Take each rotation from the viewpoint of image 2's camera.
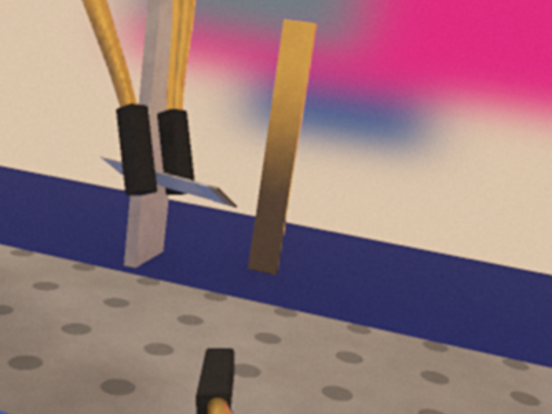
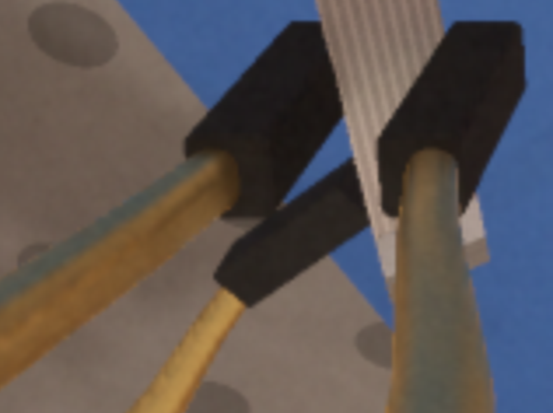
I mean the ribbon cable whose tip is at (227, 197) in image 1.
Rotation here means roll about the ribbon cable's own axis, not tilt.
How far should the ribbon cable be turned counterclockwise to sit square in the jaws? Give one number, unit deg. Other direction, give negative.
-31
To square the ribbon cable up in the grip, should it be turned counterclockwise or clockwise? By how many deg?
clockwise, 31°
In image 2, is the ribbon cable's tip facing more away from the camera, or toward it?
away
